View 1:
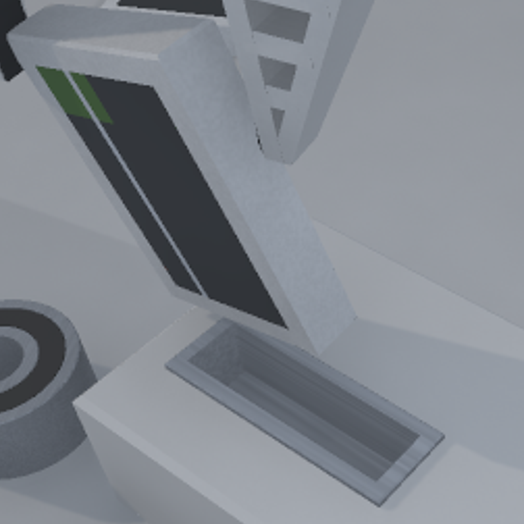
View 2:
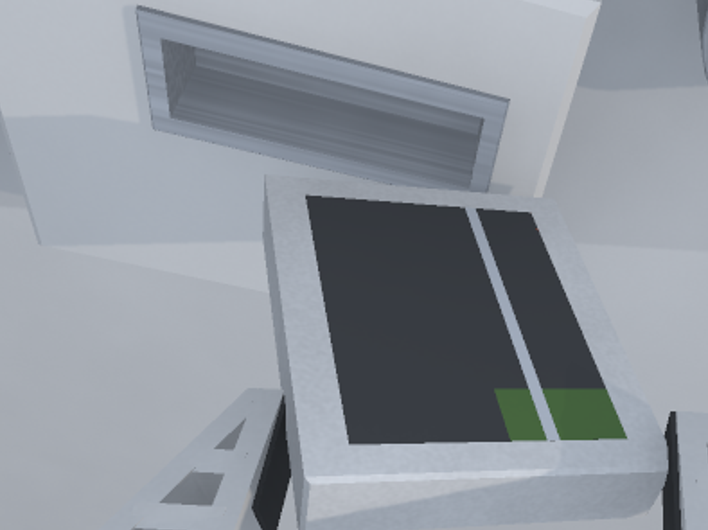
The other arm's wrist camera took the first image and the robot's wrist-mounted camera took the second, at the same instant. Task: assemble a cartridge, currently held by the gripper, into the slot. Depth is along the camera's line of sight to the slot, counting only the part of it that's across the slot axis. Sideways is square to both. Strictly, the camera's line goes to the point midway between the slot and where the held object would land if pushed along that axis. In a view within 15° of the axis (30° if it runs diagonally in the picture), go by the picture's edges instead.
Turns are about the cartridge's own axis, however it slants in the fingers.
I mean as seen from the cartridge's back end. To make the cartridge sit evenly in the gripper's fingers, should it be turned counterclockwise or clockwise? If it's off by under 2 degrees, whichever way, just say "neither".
counterclockwise

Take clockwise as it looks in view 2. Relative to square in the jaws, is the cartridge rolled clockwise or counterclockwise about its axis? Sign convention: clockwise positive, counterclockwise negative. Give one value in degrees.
14

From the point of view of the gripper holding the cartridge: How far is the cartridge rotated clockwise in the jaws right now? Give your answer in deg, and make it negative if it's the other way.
14
